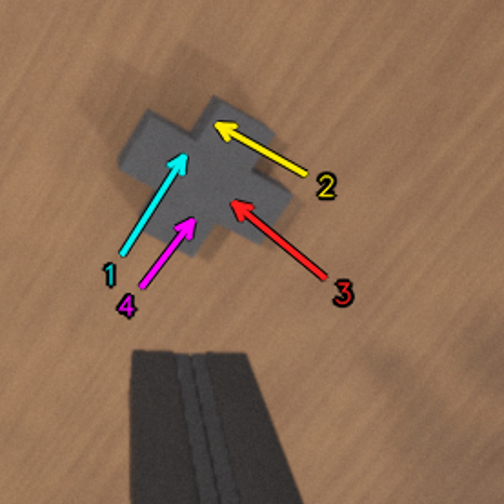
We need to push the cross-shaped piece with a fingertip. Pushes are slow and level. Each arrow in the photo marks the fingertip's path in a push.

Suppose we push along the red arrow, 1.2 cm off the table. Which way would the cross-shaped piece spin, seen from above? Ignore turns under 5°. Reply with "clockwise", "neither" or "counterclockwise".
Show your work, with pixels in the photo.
The push goes from [323, 277] to [234, 203].
In the photo, it goes mostly left.
The center of mass is at [203, 176].
The push's line passes through the center of mass.
Pushing left, through the center of mass, slides it with almost no turn.
Answer: neither
